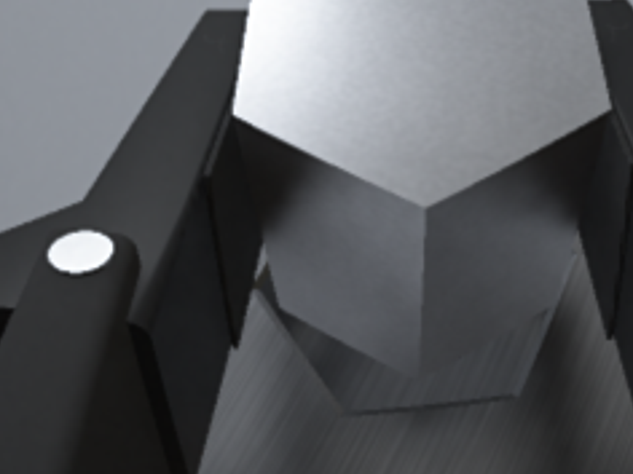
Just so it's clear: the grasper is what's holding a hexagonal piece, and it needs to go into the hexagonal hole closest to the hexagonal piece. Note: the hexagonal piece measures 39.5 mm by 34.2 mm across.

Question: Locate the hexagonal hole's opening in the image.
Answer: (414, 276)
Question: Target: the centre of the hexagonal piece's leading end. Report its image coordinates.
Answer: (416, 243)
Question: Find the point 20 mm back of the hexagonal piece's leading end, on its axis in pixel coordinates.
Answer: (418, 156)
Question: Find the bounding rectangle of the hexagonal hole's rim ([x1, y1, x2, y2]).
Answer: [267, 156, 562, 408]
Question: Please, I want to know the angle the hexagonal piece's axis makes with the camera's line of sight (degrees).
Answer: 29.9
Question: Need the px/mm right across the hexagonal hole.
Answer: 7.1
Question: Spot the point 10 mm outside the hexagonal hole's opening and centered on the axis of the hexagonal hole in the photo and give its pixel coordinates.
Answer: (412, 248)
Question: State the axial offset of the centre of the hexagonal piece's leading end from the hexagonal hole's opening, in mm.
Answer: 12.3
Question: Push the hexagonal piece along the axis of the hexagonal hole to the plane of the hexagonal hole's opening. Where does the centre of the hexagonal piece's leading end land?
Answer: (418, 277)
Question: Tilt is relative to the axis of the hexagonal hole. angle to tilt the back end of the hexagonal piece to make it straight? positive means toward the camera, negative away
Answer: +5.1°
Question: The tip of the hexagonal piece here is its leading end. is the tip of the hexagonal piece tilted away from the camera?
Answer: no
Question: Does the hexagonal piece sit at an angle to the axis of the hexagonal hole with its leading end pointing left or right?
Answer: Left
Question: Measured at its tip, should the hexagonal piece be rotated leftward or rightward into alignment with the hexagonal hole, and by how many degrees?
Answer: Rightward, 2.1°
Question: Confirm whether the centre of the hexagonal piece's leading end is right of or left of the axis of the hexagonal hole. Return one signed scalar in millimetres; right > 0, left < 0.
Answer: 0.5
